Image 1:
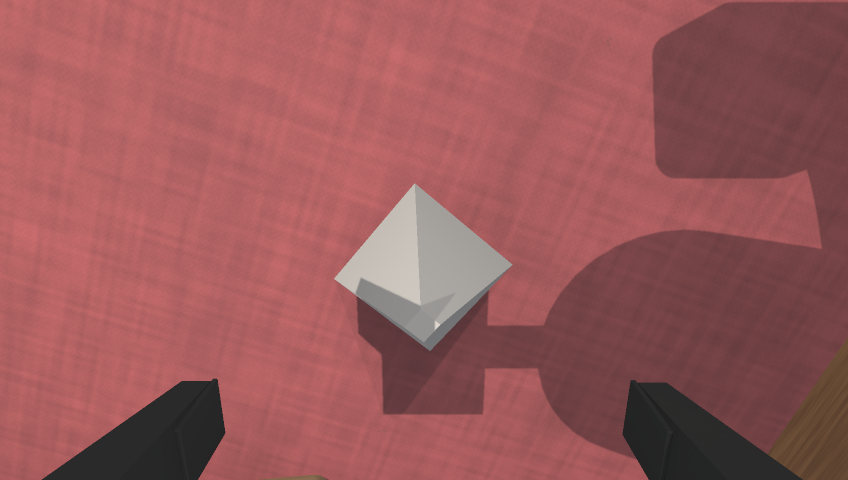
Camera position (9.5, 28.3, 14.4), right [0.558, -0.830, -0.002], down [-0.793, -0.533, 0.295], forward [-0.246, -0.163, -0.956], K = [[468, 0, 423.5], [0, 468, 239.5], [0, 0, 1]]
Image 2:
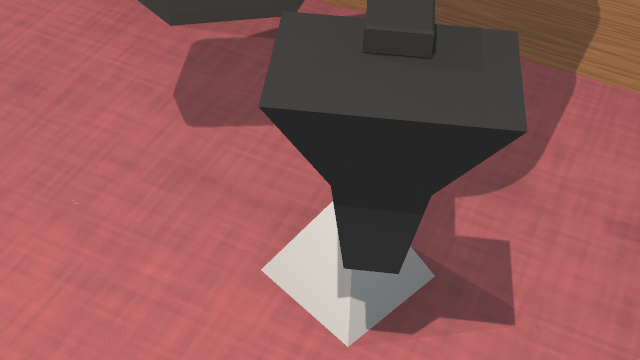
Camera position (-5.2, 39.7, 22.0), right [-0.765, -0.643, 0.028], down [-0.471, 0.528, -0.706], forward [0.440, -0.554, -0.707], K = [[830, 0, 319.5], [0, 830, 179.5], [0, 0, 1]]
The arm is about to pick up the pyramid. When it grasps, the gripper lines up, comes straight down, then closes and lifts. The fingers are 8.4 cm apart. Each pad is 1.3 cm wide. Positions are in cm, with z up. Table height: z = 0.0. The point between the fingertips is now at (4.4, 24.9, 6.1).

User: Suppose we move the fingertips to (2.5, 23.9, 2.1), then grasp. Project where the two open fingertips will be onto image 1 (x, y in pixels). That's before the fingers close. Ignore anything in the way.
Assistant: (278, 380) and (556, 381)

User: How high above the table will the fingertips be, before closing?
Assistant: 2.1 cm

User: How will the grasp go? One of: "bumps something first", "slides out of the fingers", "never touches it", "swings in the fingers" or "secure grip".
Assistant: never touches it

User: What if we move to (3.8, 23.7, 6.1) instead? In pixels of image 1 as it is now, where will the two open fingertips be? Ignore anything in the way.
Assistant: (256, 450) and (647, 451)

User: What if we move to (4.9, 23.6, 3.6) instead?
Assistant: (314, 355) and (637, 356)

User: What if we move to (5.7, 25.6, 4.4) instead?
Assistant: (248, 304) and (609, 305)

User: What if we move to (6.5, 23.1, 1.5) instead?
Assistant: (371, 284) and (654, 285)
